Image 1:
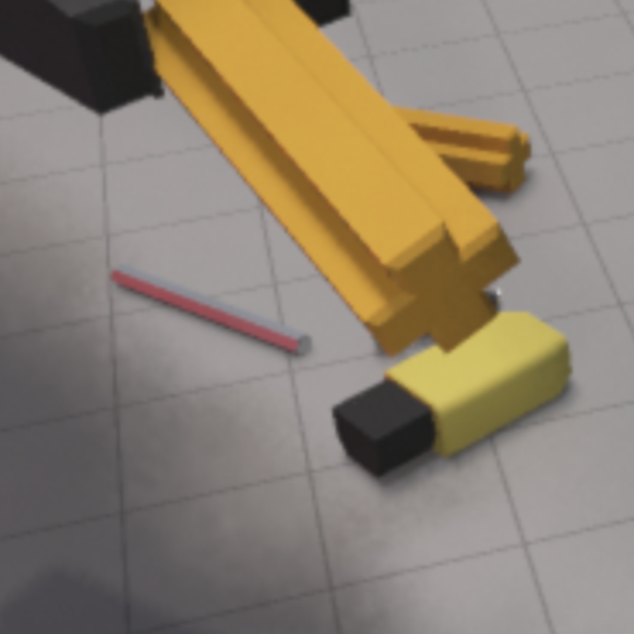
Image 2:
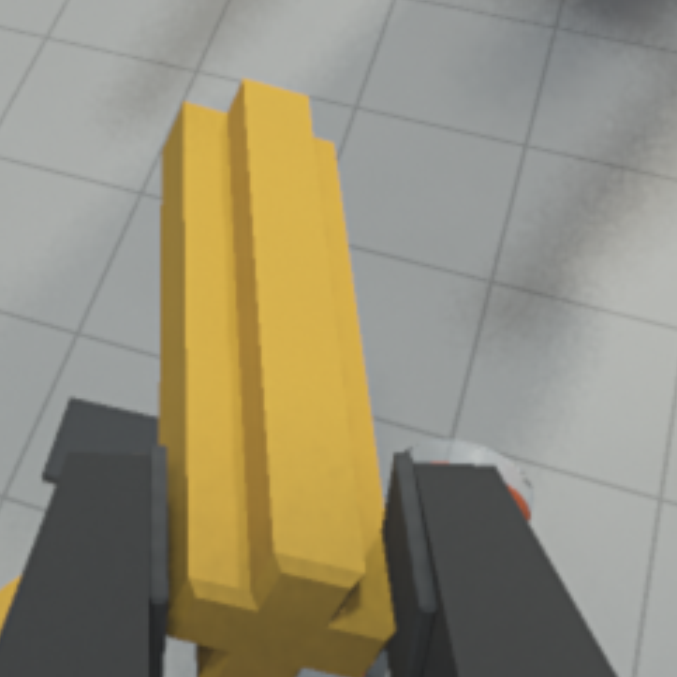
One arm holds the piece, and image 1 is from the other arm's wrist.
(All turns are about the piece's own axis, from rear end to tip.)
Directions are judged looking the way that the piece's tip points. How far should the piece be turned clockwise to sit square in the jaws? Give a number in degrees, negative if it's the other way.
-17
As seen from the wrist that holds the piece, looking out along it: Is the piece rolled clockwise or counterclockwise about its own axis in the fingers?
clockwise
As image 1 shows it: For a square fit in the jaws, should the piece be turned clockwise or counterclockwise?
clockwise
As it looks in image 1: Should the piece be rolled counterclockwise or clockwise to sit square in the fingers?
clockwise
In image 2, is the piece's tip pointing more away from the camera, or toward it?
away
